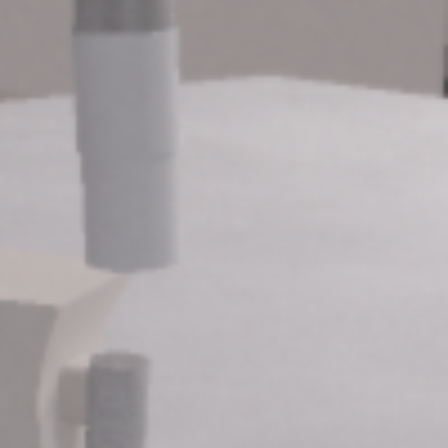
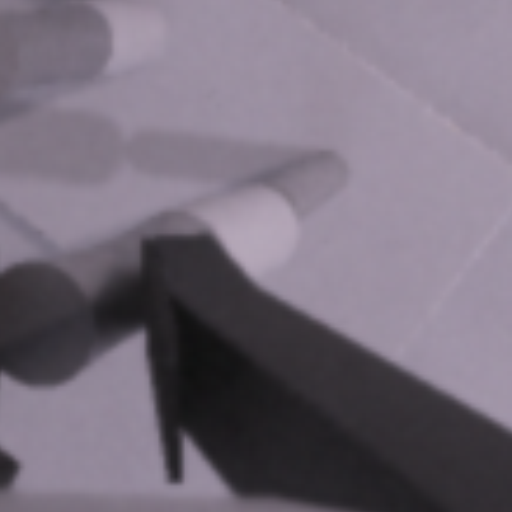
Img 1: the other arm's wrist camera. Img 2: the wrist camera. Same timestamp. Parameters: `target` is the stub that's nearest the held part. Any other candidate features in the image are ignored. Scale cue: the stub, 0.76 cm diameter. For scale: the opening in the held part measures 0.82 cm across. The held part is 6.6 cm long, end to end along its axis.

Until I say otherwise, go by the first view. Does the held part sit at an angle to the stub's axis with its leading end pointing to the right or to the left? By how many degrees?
4° right
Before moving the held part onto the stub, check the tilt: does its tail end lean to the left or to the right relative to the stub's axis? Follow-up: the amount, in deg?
4° left
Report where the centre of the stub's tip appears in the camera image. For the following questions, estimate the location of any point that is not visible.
(119, 360)
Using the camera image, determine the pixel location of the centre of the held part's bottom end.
(133, 261)
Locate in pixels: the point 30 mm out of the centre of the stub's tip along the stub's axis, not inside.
(128, 123)
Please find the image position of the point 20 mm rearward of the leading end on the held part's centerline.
(127, 101)
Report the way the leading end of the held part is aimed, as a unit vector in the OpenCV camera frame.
[0.02, 0.98, 0.17]
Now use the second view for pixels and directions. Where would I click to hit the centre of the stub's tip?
(269, 209)
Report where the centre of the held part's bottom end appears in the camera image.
(255, 229)
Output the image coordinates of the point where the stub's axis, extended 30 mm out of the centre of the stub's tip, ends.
(212, 245)
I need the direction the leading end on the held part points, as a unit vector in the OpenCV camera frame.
[0.42, -0.13, 0.90]
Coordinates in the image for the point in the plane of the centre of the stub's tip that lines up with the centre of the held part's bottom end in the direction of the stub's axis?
(277, 214)
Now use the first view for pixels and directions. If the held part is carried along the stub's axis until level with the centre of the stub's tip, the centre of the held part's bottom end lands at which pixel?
(129, 361)
